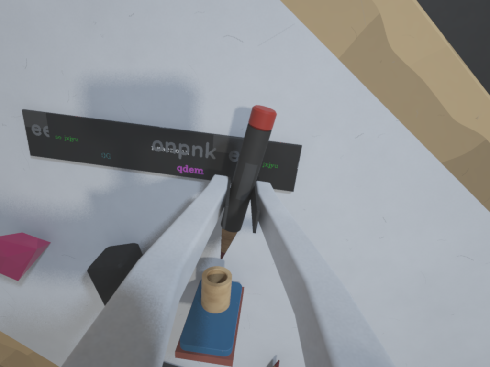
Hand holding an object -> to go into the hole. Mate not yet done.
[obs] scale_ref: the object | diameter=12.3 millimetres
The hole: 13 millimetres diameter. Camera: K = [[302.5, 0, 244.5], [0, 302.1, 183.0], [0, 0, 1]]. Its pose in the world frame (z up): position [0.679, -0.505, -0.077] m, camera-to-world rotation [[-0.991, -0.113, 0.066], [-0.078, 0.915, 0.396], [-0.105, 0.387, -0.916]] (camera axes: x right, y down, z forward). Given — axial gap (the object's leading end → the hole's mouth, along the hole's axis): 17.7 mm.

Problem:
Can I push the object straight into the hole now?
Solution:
Not yet. Tilt the object's rear end 10° left and 3° away from the camera, pivoting on its leading end. Shift the object 2 mm left and 5 mm away from the camera. Then guide it straight in.
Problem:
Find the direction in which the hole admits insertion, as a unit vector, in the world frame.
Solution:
[0.00, 1.00, 0.00]
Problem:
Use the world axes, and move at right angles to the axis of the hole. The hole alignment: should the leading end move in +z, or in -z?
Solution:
-z
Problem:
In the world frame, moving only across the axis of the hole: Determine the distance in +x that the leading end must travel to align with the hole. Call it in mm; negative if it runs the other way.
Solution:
3
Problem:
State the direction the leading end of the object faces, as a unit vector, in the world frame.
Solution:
[0.18, 0.98, -0.03]
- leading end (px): (221, 258)
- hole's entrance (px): (217, 275)
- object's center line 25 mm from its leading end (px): (230, 225)
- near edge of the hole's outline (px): (216, 282)
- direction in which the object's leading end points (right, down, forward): [-0.26, 0.87, 0.43]
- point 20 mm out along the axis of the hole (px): (218, 250)
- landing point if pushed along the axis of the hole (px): (220, 281)
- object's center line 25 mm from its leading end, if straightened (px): (223, 223)
